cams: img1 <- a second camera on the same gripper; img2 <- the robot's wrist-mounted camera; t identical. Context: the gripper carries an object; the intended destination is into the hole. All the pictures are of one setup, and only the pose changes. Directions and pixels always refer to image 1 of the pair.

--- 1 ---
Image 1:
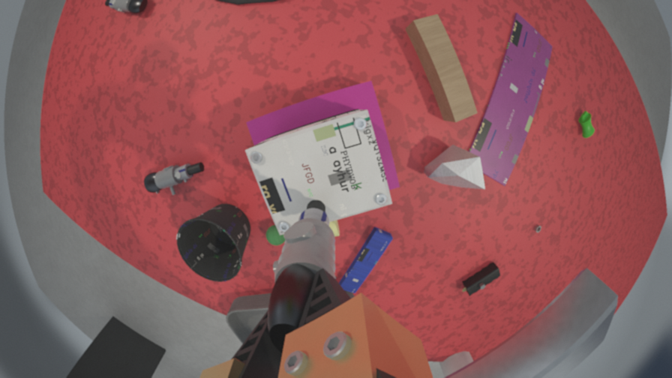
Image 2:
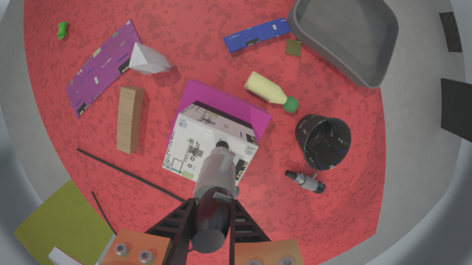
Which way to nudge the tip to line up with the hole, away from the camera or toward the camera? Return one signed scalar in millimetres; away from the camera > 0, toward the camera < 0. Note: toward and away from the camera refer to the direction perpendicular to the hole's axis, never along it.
0.0
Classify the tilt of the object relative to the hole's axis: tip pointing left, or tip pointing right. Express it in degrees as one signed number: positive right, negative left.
0
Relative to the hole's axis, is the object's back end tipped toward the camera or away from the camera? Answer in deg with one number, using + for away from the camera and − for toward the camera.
0
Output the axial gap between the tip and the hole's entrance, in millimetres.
0.2 mm

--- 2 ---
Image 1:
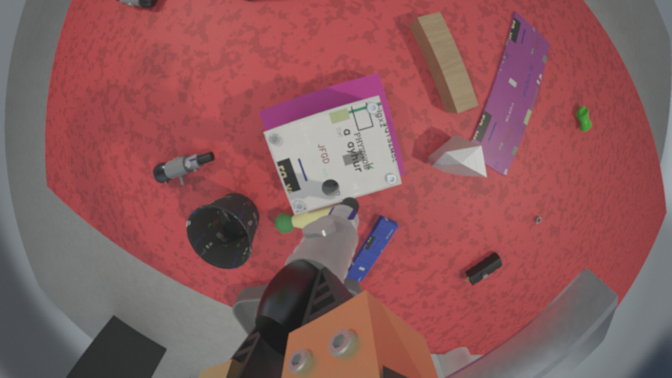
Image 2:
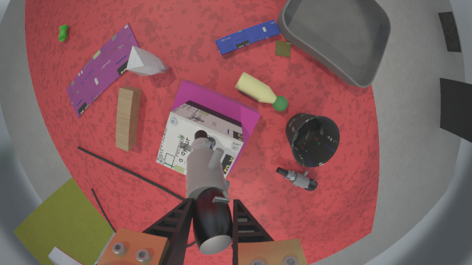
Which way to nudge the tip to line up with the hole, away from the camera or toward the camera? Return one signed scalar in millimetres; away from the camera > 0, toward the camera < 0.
-6.0
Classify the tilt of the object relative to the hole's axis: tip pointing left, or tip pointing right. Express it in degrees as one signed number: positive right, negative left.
15
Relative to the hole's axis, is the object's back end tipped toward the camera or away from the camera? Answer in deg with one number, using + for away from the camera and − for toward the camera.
0
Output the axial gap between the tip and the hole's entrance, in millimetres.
13.0 mm
